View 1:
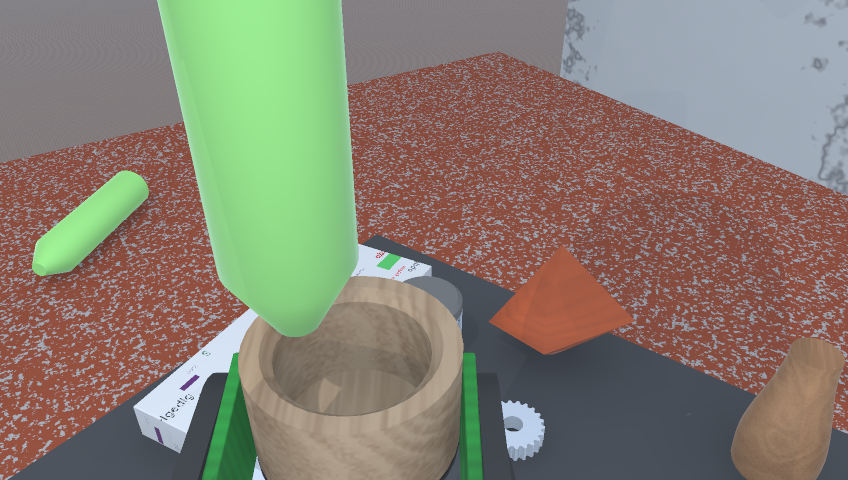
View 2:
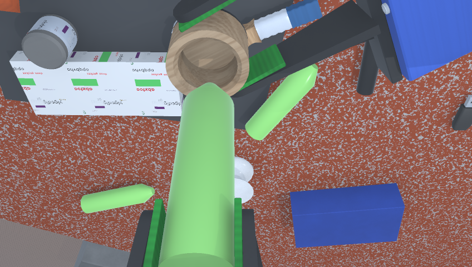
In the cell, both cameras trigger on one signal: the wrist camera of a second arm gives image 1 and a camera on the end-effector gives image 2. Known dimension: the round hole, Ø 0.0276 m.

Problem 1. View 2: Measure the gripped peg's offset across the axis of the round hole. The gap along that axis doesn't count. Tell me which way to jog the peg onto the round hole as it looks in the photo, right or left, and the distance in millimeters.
Left, 1.9 millimeters

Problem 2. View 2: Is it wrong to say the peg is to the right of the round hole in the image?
No

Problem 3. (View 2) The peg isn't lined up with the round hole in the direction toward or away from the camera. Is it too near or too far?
Too far

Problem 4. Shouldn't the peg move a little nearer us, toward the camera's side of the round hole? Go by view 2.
Yes
